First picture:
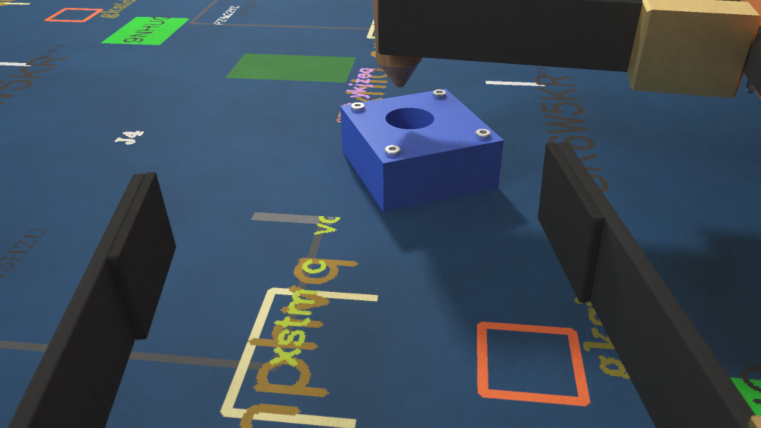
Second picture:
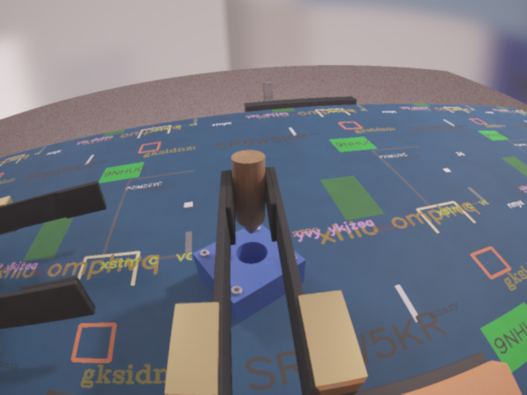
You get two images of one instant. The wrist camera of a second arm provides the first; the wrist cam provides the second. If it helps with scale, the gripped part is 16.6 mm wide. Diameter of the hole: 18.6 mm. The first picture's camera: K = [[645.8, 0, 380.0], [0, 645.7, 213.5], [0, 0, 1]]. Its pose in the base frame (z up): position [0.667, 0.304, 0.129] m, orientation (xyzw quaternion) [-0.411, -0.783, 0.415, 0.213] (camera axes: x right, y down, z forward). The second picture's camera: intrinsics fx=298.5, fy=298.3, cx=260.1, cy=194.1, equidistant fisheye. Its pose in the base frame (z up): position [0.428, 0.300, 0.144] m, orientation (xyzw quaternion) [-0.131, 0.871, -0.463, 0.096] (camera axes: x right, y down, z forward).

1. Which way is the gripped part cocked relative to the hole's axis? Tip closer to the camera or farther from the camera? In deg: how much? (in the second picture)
3° closer

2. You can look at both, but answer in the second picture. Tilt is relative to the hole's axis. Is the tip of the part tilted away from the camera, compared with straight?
No

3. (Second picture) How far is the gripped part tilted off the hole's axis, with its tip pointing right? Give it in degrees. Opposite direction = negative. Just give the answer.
-2

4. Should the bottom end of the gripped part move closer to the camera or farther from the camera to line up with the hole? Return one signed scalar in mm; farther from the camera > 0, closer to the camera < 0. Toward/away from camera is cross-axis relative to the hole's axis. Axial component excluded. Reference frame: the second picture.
-4.0

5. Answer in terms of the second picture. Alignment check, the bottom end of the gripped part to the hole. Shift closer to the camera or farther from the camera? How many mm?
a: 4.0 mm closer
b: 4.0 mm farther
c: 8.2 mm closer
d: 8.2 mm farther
a
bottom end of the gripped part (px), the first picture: (399, 85)
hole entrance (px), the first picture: (409, 118)
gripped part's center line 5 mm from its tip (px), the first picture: (399, 72)
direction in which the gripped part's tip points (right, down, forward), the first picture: [0.05, 0.85, 0.53]
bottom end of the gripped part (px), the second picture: (251, 231)
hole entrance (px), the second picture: (251, 252)
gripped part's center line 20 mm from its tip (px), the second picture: (249, 202)
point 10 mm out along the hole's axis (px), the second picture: (250, 239)
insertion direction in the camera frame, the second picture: [0.04, 0.83, 0.55]
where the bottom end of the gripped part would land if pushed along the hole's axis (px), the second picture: (252, 247)
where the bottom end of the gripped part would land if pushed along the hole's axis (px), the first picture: (399, 116)

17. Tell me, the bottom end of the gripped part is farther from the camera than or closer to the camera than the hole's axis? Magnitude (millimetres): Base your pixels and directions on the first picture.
1.4 mm farther

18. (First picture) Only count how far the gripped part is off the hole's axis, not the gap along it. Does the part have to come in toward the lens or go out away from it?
in
